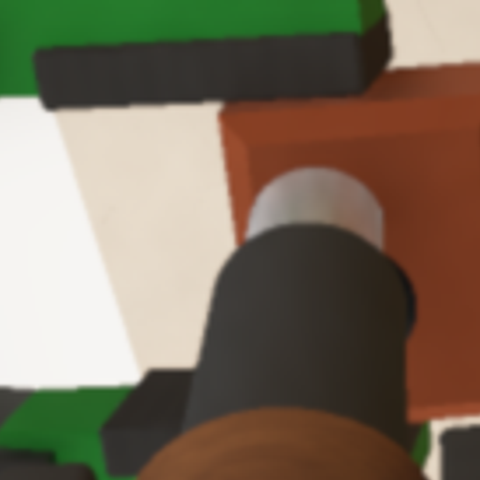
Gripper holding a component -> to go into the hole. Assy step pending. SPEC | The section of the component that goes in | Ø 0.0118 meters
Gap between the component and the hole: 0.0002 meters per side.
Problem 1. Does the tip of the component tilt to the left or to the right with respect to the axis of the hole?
Left
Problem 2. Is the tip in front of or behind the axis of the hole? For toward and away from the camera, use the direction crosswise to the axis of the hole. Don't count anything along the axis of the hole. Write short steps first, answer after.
Tip at [317, 226], hole at [350, 307]
Gap along the axis ≈ 2.5 mm
Pushed straight in, it lands at [319, 218]
Its miss has a component of 81.3 px toward the viewer
Scale that way ≈ 10.41 px/mm
Offset = 81.3 / 10.41 = 7.8 mm
Final answer: In front
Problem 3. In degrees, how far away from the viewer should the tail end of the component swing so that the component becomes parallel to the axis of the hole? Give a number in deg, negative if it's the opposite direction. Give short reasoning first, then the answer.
If it were straight, the component would be seen about 17° from end-on
It's seen about 25° from end-on
Its tail end leans 25 - 17 = 8° away from the viewer, so its tip points toward the viewer
Final answer: -8
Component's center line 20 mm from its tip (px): [307, 334]
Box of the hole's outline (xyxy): [283, 244, 417, 369]
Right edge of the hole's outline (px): [416, 320]
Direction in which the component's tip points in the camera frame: [-0.12, -0.46, 0.88]
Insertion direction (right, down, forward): [-0.10, -0.33, 0.94]
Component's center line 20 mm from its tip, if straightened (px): [299, 300]
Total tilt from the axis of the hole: 8°
